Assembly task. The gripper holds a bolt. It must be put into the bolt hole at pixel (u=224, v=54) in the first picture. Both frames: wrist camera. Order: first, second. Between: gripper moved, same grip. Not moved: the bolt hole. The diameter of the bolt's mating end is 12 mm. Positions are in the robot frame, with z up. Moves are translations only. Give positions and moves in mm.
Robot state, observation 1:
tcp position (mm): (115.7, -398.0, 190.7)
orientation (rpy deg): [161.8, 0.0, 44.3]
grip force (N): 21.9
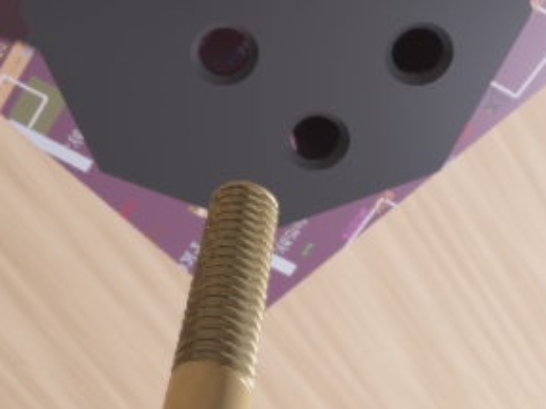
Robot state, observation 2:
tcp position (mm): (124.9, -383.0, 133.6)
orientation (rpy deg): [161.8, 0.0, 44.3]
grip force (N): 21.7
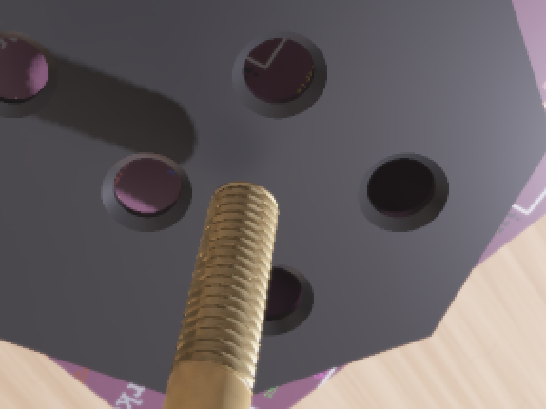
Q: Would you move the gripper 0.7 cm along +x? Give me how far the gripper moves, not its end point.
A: (7.0, 0.0, 0.0)
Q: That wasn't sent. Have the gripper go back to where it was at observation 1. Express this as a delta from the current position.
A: (-9.2, -15.0, 57.1)
